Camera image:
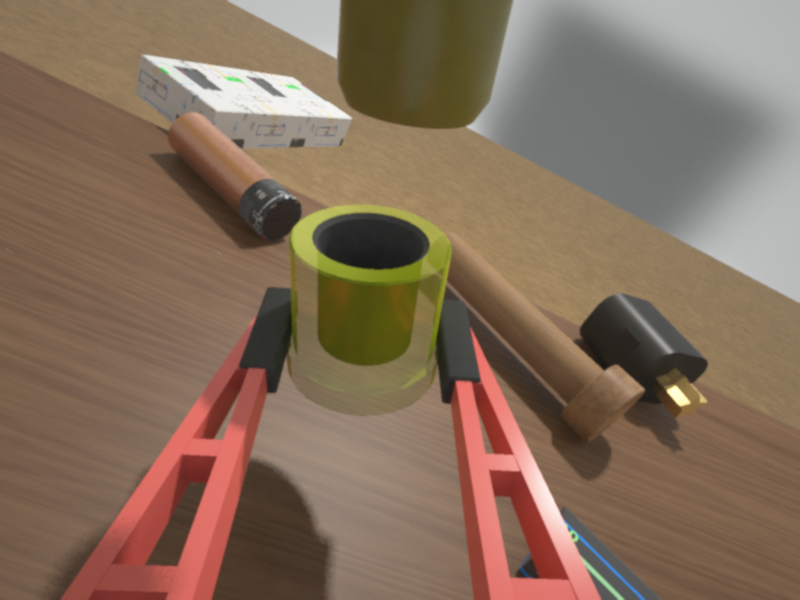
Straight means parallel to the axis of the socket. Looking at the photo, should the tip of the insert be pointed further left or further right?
It should be pointed further right.
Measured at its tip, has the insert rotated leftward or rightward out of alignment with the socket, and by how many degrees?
Leftward, 2°
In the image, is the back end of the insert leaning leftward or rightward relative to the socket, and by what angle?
Rightward, 2°
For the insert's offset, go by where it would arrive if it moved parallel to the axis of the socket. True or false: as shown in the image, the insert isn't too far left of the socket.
True
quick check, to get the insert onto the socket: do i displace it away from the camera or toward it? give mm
away from the camera, 15.4 mm
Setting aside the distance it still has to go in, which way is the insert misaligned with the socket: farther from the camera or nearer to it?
Nearer
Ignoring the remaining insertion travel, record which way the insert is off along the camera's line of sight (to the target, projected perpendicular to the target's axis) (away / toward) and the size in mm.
Toward, 15.4 mm
